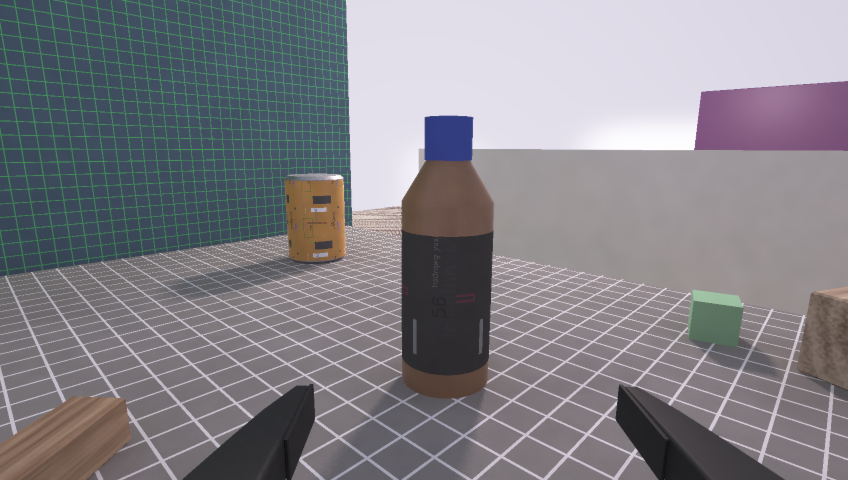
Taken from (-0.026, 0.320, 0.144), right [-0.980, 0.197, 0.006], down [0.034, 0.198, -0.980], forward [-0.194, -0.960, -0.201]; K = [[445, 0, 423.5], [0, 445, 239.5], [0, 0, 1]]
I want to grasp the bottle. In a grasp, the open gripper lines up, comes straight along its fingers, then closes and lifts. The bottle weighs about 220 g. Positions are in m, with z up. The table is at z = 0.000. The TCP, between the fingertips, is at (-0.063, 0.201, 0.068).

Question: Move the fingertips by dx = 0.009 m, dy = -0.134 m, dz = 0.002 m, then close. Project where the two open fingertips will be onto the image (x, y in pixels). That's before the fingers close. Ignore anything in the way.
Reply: (308, 276) and (465, 276)

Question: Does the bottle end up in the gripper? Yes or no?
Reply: No

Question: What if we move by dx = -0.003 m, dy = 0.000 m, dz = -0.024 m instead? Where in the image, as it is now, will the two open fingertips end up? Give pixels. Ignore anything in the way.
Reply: (326, 469) and (617, 470)

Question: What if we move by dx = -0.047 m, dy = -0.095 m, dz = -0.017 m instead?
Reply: (412, 324) and (584, 324)
